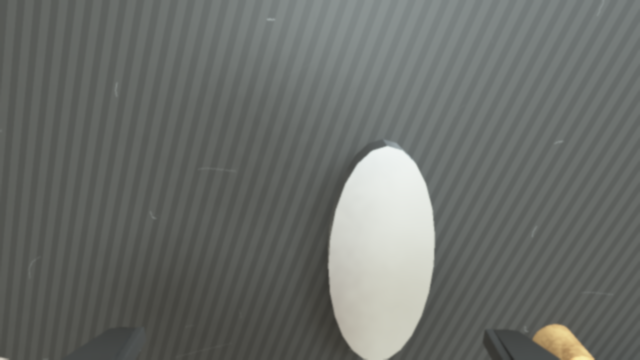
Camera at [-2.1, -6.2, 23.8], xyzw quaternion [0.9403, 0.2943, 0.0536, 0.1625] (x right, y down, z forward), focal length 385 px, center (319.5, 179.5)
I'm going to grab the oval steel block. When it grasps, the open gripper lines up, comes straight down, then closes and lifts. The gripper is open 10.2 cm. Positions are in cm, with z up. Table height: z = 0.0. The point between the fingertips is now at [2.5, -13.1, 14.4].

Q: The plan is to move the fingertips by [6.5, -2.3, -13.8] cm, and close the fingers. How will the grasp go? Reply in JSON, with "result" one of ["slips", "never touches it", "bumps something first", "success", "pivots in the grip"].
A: {"result": "success"}

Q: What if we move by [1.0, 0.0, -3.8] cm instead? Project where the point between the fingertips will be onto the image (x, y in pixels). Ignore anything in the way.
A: [336, 277]

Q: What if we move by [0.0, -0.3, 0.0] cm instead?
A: [310, 339]
